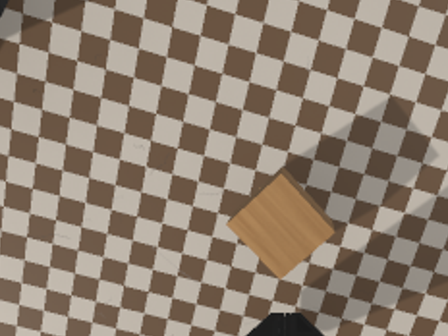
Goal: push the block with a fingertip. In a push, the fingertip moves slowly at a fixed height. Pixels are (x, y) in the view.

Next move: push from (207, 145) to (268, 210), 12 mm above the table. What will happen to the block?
It slides along with almost no turn.
